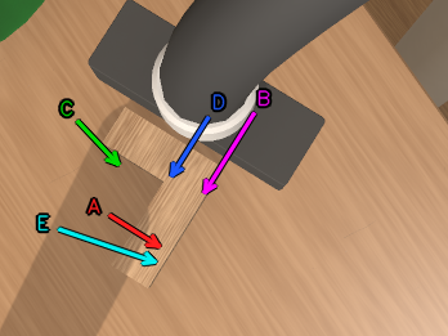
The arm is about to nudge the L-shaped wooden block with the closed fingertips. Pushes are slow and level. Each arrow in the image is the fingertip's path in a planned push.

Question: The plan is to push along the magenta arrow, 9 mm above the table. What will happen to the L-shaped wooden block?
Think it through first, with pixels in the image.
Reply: The push goes from [253, 113] to [205, 191].
In the image, it goes mostly down.
The center of mass is at [160, 192].
The push's line passes right of the center of mass.
Pushing down, right of the center of mass, turns it clockwise.
Answer: It slides, and turns clockwise by about 20° (seen from above).
